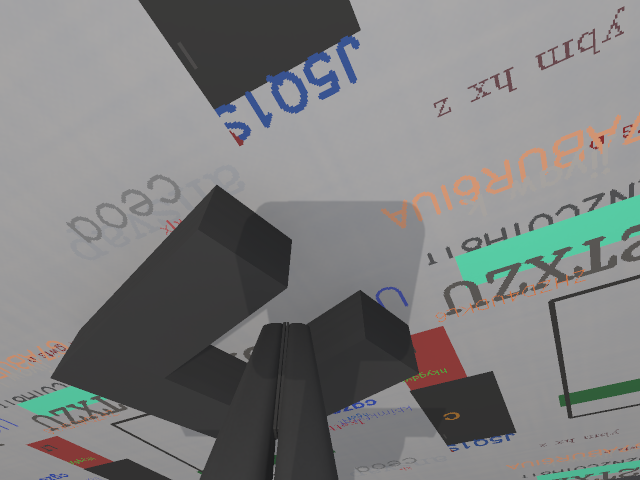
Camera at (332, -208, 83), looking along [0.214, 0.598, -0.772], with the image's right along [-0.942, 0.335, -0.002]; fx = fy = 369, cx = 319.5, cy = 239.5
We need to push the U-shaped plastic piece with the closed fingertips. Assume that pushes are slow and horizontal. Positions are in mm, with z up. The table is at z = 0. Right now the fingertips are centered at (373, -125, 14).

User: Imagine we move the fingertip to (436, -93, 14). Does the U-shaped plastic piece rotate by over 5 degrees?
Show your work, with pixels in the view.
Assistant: The push goes from (286, 327) to (169, 409).
In the view, it goes mostly left.
The center of mass is at (230, 355). Projected to the push's height, it's at (227, 366).
The push's line passes through the center of mass.
Pushing left, through the center of mass, slides it with almost no turn.
Answer: No.

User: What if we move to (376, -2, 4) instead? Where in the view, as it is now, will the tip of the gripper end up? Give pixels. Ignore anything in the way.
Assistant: (372, 450)

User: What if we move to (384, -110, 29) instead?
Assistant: (270, 405)

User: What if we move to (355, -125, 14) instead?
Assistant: (341, 316)
